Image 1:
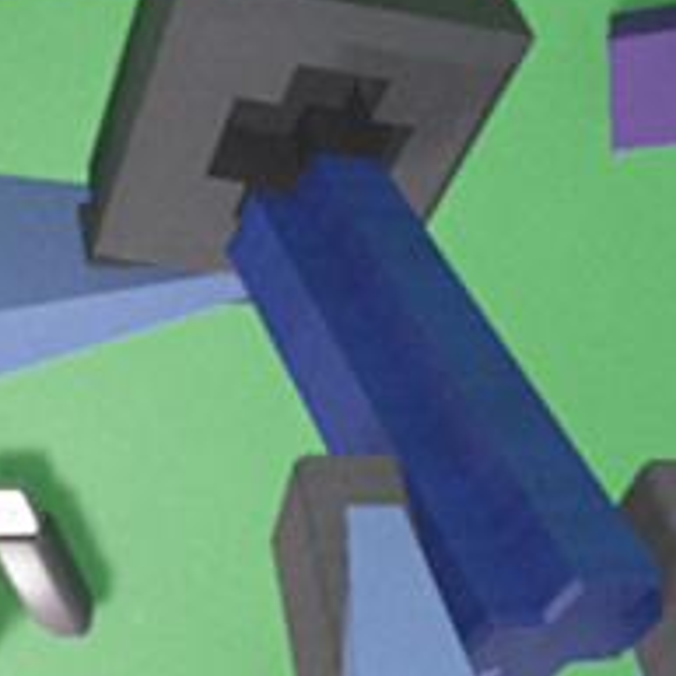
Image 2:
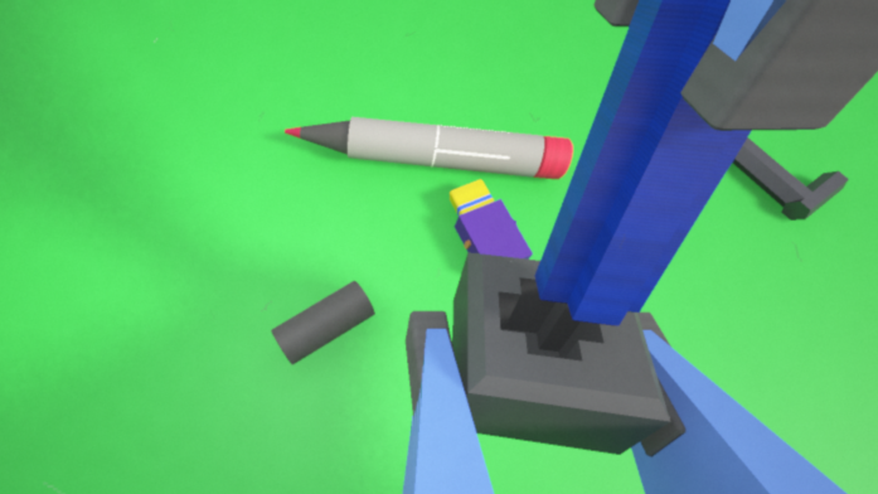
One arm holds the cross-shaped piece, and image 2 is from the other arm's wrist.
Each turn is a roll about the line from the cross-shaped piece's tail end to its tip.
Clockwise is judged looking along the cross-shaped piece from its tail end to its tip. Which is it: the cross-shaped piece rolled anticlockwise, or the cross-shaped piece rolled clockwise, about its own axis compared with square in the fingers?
Clockwise
